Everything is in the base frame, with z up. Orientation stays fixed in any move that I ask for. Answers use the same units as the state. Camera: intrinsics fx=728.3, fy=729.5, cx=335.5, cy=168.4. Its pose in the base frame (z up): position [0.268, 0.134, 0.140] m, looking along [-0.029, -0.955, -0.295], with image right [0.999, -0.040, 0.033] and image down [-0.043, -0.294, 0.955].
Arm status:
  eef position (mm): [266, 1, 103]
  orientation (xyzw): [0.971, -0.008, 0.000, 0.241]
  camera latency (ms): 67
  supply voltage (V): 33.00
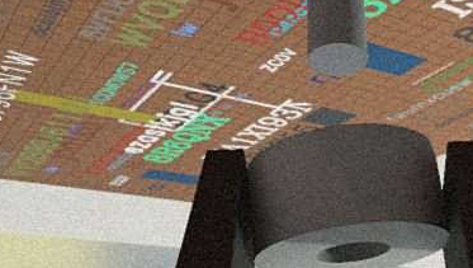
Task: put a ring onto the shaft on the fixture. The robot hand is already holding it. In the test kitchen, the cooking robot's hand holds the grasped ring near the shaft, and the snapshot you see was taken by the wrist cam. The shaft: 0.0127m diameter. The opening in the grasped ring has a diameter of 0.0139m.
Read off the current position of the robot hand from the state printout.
[266, 1, 103]

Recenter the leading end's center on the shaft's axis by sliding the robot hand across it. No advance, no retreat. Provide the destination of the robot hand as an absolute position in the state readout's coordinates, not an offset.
[266, -3, 104]
